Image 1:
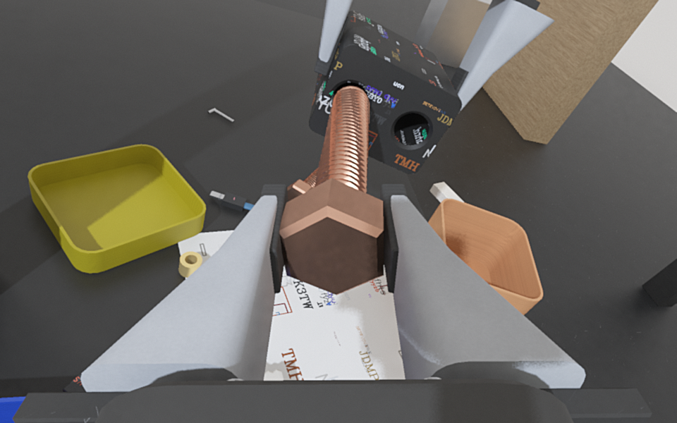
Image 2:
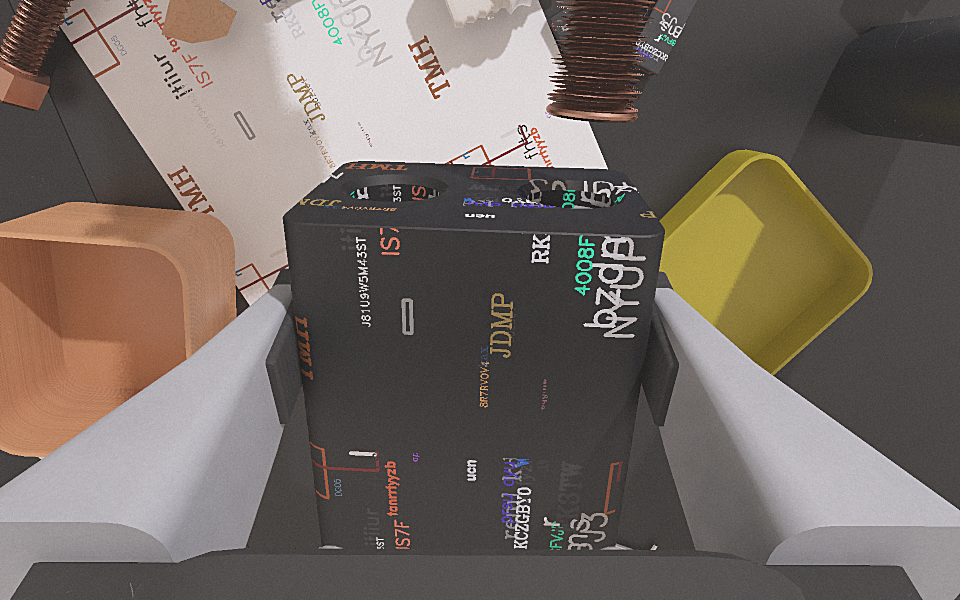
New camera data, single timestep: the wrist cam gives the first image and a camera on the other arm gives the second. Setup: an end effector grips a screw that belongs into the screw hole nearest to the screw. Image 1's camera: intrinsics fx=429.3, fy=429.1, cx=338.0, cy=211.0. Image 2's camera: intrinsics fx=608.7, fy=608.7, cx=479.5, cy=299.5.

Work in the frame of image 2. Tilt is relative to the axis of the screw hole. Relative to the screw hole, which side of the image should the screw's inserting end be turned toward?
Right
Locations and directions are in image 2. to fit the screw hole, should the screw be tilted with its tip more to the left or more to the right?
right
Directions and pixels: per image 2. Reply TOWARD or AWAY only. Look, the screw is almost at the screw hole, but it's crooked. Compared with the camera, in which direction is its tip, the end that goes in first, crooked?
TOWARD
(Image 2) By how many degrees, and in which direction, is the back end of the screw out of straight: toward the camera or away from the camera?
2°, away from the camera
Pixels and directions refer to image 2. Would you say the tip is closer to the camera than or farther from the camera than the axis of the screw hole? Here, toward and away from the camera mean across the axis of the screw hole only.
closer
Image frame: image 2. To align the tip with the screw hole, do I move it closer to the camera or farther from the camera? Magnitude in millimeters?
farther, 5.2 mm
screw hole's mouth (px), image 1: (350, 101)
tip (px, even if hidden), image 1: (351, 103)
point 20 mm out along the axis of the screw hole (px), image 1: (350, 115)
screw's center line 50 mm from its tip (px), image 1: (345, 146)
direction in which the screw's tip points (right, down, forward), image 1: [0.07, -0.58, 0.81]
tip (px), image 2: (590, 116)
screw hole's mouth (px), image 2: (571, 193)
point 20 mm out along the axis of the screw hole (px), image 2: (579, 103)
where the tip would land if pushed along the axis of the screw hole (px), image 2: (582, 199)
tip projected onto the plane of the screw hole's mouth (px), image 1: (351, 91)
